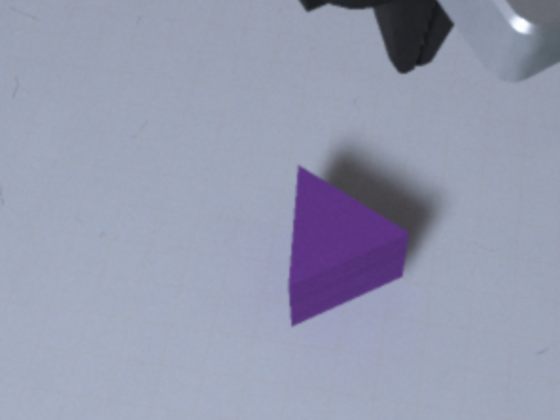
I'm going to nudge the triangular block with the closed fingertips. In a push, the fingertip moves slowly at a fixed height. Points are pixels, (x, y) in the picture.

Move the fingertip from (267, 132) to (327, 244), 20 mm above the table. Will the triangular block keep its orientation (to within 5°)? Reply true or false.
true
